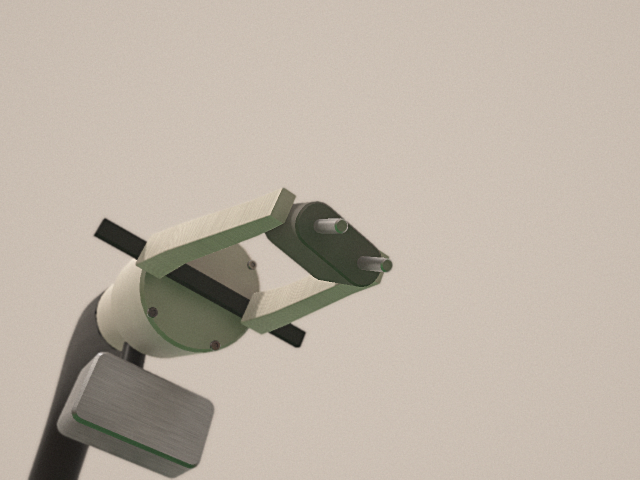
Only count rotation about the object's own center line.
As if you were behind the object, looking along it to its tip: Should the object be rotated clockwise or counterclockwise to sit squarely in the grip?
Clockwise
